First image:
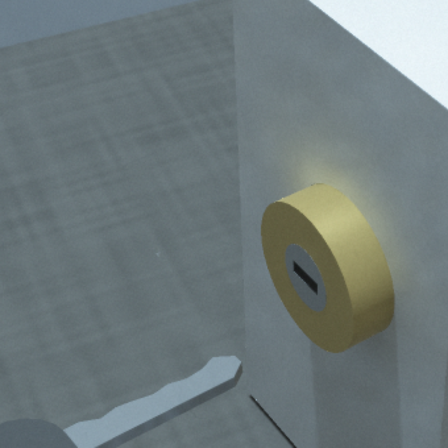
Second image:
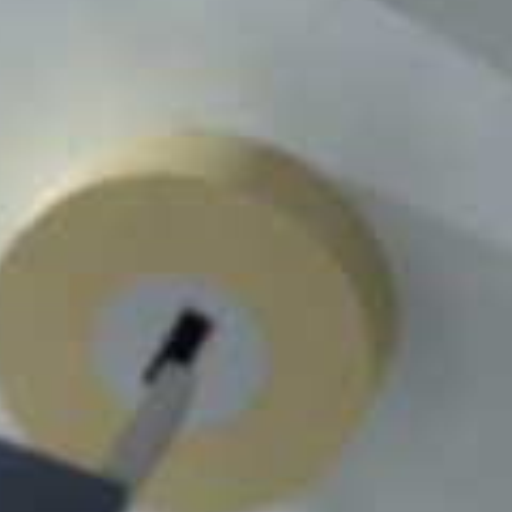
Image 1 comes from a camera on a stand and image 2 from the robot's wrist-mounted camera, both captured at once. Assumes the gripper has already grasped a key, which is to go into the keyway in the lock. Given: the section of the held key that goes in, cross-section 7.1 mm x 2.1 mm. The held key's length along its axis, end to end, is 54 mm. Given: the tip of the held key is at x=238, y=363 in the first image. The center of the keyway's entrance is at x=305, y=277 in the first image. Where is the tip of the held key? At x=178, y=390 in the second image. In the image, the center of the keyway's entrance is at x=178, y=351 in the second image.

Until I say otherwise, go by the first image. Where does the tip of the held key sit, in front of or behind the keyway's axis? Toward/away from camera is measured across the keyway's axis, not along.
In front
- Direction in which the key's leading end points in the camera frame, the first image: [0.82, -0.34, 0.46]
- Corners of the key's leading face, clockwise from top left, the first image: x=234, y=355, x=241, y=361, x=242, y=371, x=236, y=365
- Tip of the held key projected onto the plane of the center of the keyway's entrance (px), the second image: x=254, y=267
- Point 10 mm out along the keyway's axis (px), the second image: x=139, y=413
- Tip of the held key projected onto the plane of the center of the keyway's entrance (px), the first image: x=335, y=315
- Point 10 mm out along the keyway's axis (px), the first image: x=258, y=300
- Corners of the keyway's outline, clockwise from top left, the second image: x=185, y=304, x=217, y=321, x=171, y=398, x=139, y=381
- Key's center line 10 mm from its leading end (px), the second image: x=134, y=461

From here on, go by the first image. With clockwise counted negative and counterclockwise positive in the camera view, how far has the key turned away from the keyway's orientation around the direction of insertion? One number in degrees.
+9.6°

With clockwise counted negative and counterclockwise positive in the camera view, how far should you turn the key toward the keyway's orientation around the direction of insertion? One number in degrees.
-9.6°
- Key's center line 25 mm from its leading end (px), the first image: x=106, y=429
